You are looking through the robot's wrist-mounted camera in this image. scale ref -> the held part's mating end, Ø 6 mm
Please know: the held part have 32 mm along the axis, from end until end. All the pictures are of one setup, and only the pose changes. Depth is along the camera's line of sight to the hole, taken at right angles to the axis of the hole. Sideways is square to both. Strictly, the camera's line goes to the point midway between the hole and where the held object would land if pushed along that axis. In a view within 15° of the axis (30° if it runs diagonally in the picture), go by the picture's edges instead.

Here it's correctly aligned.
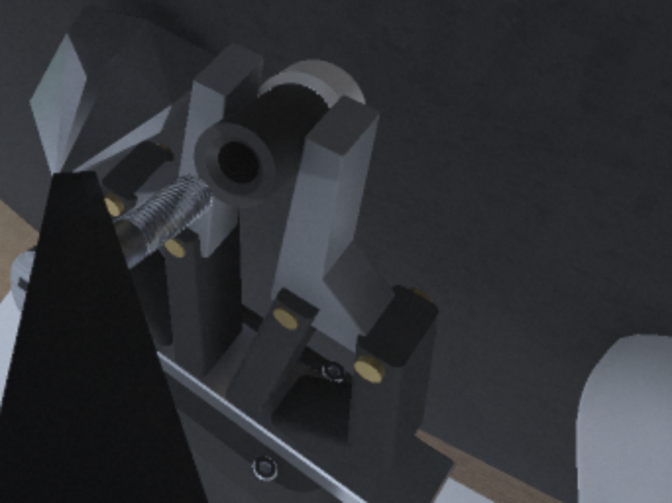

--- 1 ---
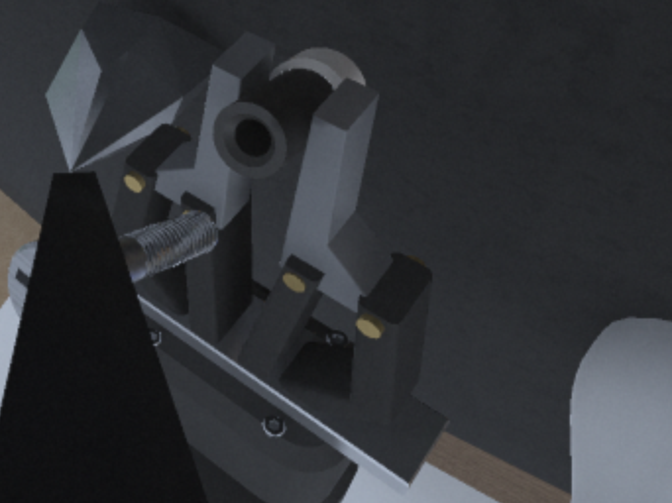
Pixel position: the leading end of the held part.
(200, 231)
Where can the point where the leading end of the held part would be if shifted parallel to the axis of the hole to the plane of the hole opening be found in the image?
(290, 163)

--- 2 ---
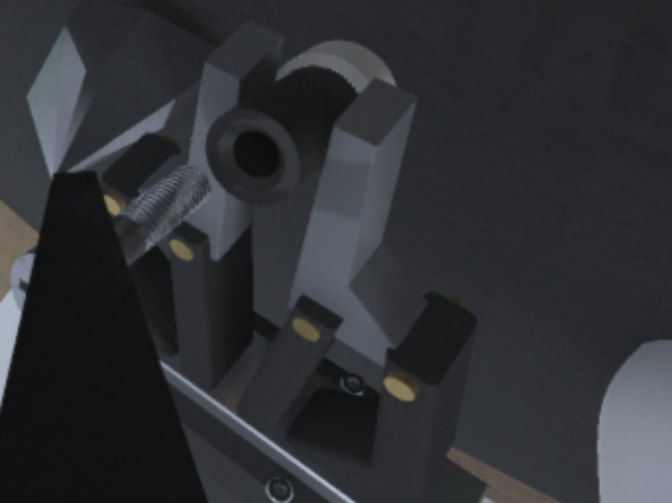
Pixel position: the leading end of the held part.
(192, 183)
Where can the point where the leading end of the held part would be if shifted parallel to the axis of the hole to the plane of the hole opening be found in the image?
(194, 182)

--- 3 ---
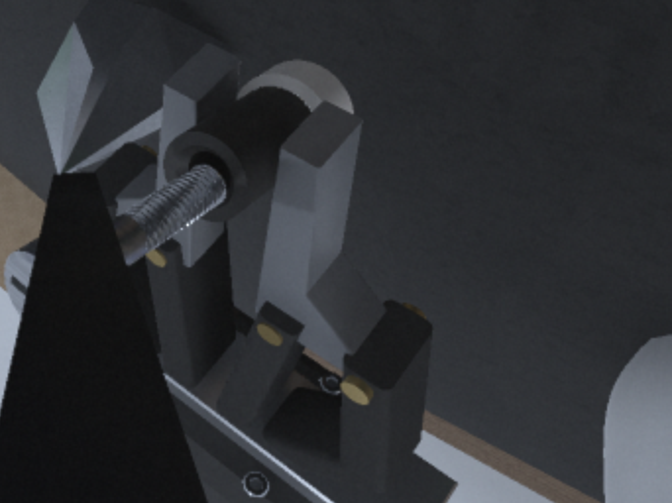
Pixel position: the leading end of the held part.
(209, 183)
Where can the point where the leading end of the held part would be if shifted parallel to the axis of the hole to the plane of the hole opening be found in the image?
(214, 180)

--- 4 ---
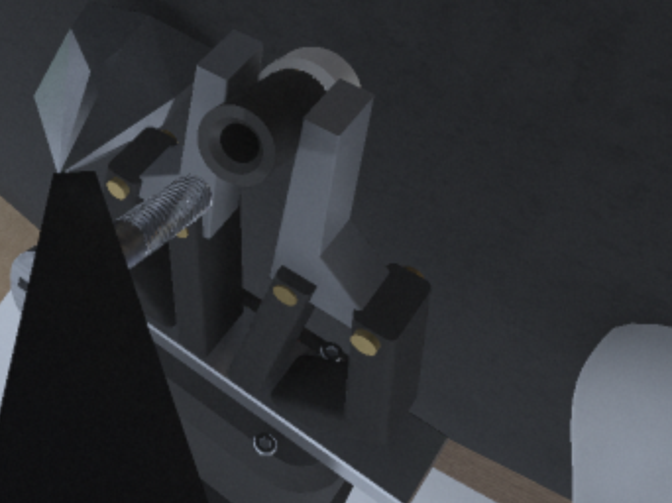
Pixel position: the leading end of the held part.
(194, 193)
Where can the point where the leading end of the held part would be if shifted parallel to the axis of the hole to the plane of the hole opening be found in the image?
(254, 151)

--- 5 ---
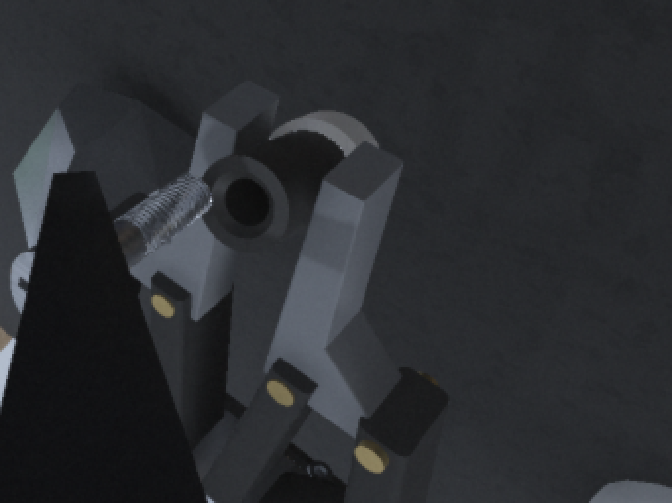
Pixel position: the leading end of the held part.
(194, 193)
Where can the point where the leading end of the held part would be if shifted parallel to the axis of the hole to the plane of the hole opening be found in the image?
(198, 192)

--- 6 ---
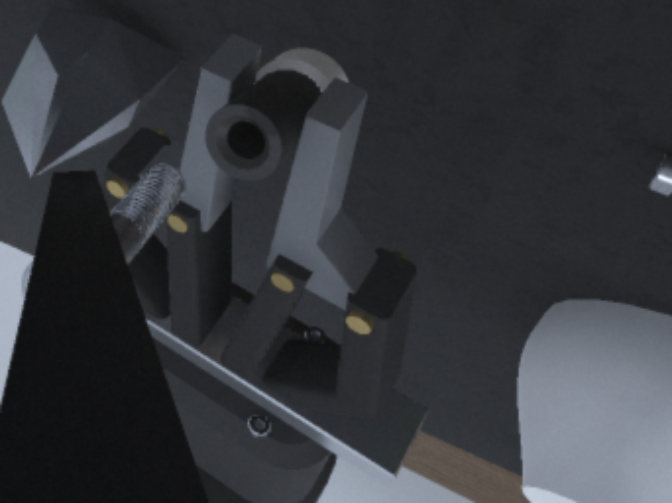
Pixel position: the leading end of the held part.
(166, 181)
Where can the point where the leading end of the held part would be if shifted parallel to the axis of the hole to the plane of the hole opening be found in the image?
(242, 122)

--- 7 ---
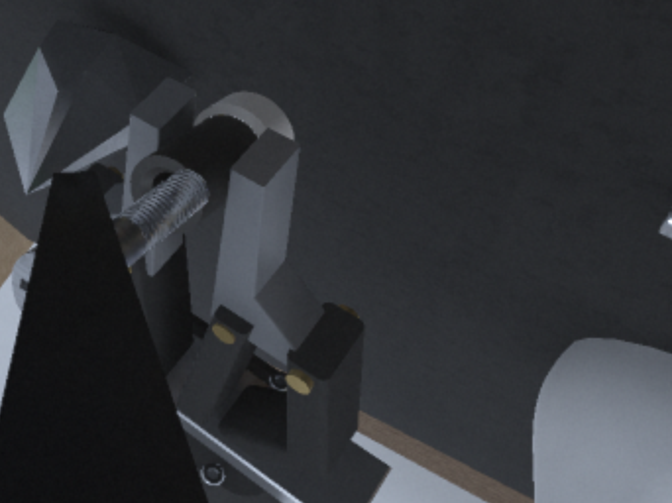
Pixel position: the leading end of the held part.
(190, 188)
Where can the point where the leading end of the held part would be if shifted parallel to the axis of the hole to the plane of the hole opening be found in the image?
(225, 163)
